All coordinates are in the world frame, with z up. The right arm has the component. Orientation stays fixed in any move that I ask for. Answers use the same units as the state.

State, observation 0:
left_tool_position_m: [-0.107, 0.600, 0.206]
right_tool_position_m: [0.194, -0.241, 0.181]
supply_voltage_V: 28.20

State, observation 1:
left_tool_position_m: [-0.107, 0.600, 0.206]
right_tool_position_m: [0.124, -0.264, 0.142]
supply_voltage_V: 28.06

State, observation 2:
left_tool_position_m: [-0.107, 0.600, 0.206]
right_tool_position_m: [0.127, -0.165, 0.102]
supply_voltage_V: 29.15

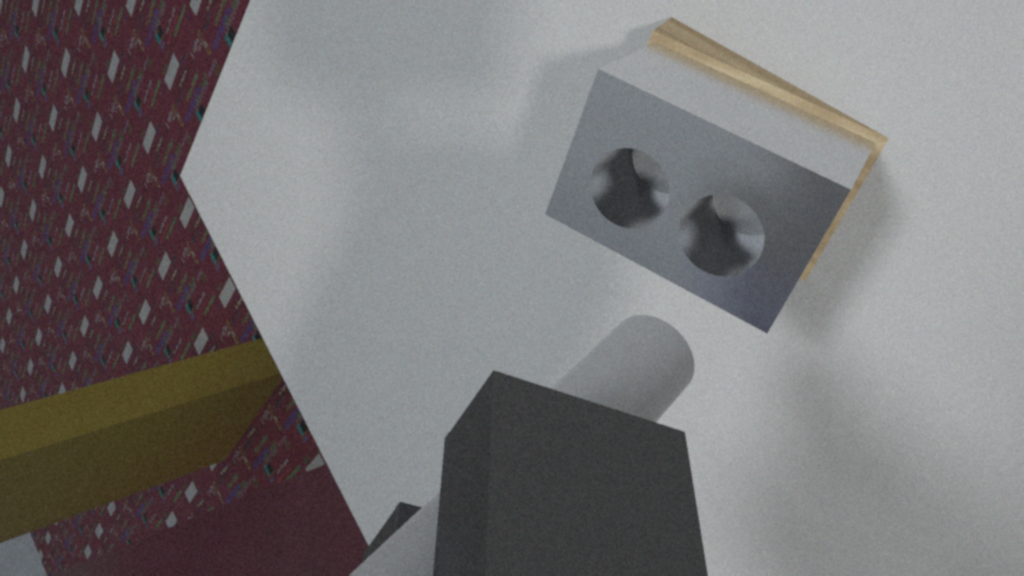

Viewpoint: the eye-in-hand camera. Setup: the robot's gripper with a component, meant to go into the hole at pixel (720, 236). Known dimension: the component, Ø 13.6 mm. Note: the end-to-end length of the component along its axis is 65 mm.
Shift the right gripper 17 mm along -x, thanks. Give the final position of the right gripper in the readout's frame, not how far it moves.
[0.110, -0.165, 0.102]
